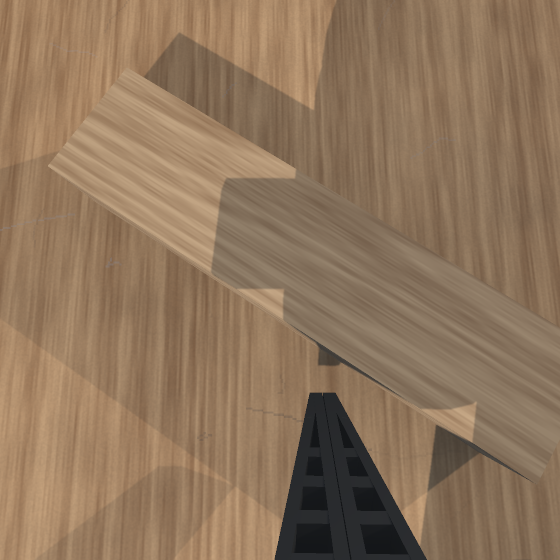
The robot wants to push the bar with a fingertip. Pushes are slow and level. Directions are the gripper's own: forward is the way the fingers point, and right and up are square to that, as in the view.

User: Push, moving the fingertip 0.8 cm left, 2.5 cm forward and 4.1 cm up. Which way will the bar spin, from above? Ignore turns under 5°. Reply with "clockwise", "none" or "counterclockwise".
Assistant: none

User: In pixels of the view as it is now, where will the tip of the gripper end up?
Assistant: [291, 238]

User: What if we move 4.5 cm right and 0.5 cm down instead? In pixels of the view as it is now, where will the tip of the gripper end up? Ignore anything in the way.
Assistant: [493, 434]

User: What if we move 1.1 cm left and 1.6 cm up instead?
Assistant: [280, 366]

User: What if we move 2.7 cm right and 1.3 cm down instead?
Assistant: [420, 456]
